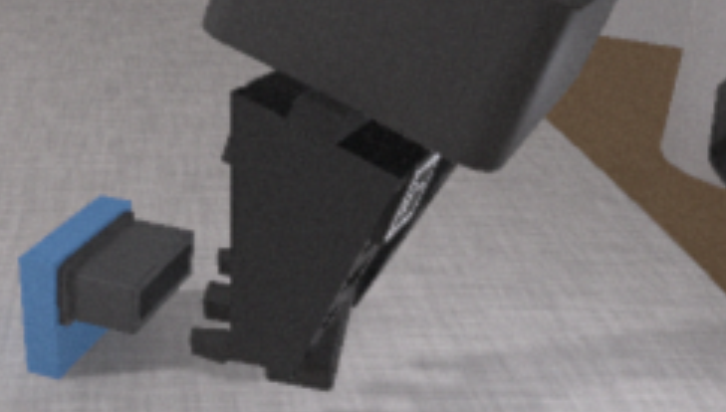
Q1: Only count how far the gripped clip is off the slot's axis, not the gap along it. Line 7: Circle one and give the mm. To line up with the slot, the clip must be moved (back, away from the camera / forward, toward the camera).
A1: Back, away from the camera, 17 mm
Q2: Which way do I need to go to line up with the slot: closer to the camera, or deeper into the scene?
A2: Deeper into the scene.
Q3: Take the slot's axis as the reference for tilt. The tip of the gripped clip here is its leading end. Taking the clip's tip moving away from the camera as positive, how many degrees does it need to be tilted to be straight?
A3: 6.2°
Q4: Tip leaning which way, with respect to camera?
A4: Toward the camera.
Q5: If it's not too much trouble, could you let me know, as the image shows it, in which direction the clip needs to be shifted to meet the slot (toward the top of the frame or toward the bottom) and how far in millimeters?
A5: Toward the top of the frame, 3 mm
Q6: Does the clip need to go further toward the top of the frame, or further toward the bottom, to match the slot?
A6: Further toward the top
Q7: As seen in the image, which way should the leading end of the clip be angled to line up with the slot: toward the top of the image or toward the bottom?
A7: top
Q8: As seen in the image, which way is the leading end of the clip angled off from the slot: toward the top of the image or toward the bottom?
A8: bottom
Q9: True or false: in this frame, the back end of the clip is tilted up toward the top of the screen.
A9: True
